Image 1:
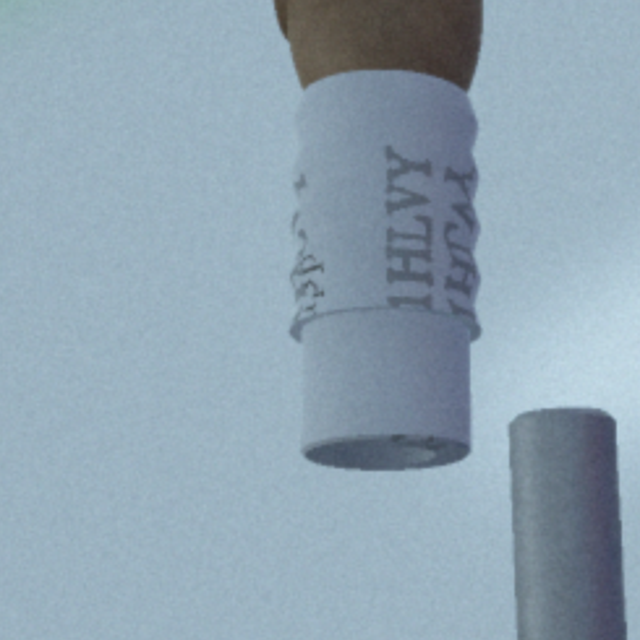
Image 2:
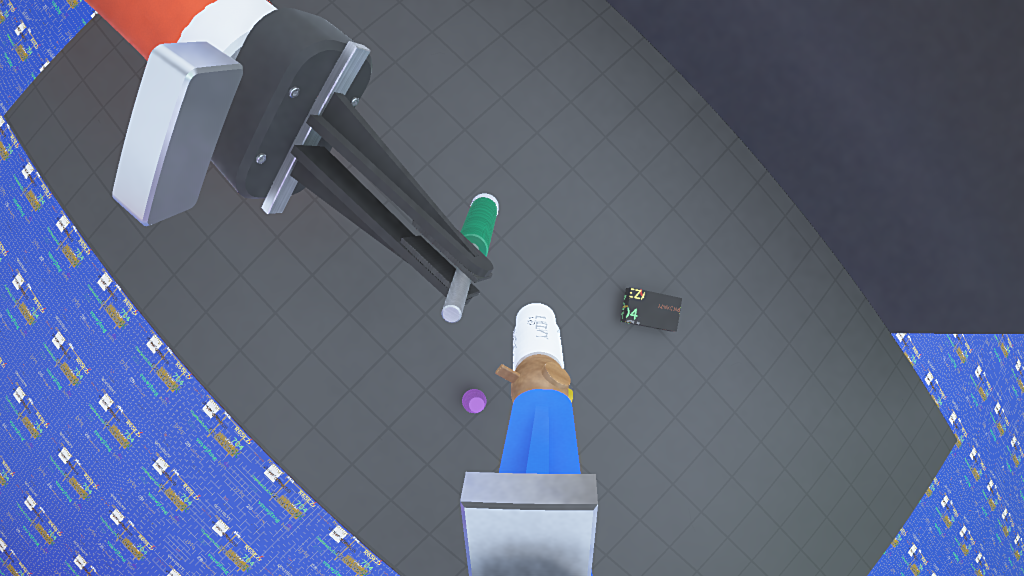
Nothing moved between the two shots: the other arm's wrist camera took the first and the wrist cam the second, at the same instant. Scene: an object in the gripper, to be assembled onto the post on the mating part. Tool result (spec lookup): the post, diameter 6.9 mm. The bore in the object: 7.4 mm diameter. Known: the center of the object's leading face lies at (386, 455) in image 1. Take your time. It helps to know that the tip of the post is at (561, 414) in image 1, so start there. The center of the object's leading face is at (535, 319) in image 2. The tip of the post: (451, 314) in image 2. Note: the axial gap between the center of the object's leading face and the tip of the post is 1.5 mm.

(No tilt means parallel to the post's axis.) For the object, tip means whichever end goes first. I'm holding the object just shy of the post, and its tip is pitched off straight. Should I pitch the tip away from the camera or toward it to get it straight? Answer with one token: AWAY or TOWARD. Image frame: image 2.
AWAY
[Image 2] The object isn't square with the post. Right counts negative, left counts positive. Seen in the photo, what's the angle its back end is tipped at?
-3°
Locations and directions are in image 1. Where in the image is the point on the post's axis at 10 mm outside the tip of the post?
(554, 263)
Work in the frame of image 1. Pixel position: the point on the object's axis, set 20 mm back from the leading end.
(386, 211)
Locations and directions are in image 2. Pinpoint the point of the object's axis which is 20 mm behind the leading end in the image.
(537, 353)
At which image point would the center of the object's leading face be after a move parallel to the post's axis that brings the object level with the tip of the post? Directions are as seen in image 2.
(535, 317)
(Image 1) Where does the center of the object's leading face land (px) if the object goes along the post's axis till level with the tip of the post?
(387, 474)
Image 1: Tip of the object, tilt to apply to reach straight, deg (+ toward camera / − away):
-3°
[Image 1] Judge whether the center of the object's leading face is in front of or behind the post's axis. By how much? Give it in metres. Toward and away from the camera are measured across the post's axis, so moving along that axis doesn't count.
Behind, 0.026 m
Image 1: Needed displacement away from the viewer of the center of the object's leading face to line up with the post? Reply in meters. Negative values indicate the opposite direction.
-0.026
